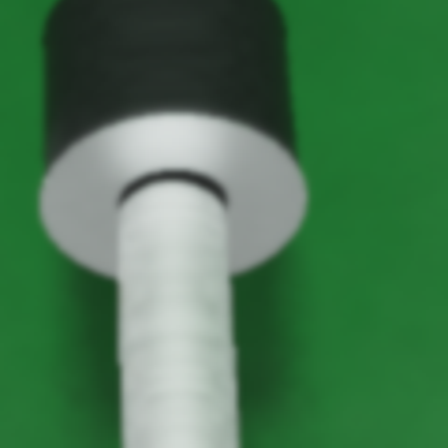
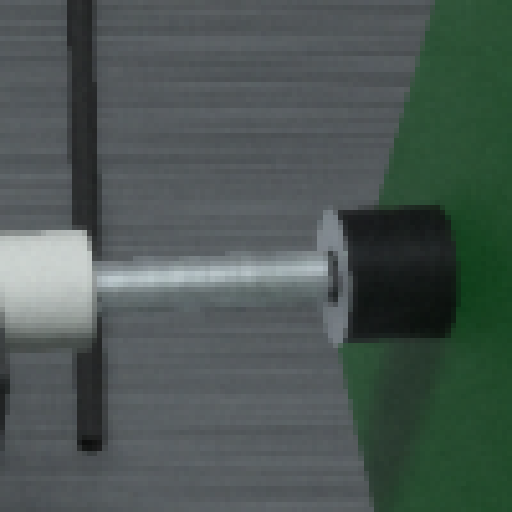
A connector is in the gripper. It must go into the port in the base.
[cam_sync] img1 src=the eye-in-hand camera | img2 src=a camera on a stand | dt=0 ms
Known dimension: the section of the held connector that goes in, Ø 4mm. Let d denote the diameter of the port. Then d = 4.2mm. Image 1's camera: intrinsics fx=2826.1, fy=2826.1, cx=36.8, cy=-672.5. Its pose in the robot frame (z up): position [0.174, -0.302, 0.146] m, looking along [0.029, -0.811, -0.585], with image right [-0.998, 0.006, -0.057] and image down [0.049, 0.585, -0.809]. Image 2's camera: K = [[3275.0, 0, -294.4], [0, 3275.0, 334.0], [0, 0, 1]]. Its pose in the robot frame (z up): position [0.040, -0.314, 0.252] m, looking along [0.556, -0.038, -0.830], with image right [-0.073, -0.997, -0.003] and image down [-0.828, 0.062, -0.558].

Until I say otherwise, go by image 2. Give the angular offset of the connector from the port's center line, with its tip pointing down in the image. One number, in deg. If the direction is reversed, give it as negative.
0

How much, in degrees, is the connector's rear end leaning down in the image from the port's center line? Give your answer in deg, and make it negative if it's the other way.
0
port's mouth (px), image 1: (173, 201)
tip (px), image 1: (171, 205)
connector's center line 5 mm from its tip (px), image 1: (175, 319)
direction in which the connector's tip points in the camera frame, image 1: [0.00, -0.59, 0.81]
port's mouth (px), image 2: (333, 277)
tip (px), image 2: (331, 276)
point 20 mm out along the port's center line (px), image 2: (61, 294)
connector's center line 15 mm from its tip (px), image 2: (126, 287)
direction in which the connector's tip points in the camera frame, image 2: [1.00, -0.05, 0.03]
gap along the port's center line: 0.2 mm
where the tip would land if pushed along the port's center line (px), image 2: (333, 276)
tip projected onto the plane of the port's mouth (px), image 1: (171, 201)

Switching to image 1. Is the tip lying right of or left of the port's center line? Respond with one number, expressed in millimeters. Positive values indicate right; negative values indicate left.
-0.1

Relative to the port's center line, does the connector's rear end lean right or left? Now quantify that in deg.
1° left
